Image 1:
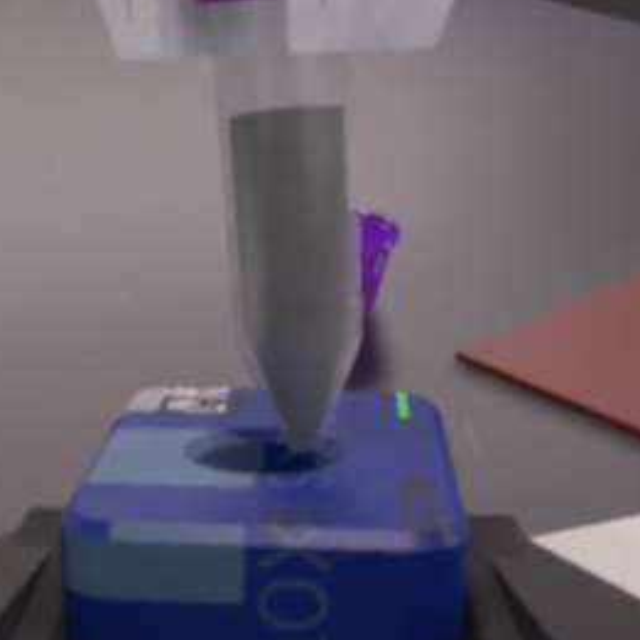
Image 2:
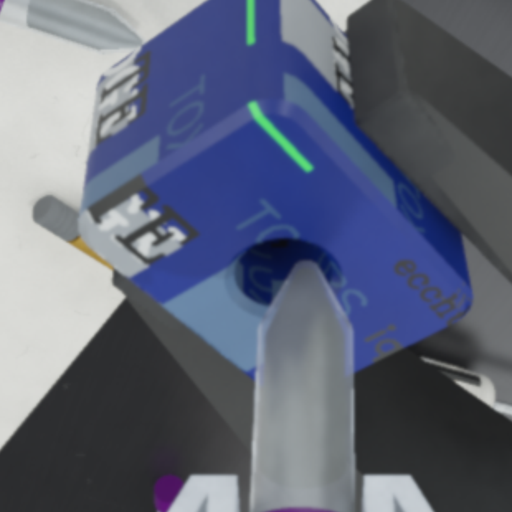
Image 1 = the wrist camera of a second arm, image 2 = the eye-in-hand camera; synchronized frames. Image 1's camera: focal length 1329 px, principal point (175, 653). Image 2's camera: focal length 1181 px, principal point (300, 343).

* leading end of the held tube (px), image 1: (304, 447)
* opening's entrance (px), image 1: (264, 450)
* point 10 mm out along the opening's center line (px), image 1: (266, 322)
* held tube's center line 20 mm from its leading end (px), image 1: (289, 181)
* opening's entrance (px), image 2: (283, 280)
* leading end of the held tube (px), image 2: (306, 268)
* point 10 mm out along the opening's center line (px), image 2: (286, 349)
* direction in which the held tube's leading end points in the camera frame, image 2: [0.02, -0.80, 0.60]
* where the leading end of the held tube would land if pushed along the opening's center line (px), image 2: (306, 266)
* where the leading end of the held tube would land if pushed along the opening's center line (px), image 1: (304, 450)
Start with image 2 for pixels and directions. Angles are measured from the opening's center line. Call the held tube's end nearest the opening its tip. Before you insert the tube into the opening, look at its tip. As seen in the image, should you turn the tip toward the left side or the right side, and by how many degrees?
The left side, 3 degrees
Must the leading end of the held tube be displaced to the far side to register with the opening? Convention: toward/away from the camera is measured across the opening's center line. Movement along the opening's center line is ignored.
yes
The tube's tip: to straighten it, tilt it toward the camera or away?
Away, by 4°.
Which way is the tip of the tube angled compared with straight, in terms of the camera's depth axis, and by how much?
Toward the camera, 4°
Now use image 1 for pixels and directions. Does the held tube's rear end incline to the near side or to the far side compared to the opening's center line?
near side
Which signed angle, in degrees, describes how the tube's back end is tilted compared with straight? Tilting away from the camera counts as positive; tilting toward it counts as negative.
-2°
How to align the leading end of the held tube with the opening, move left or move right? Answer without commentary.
left
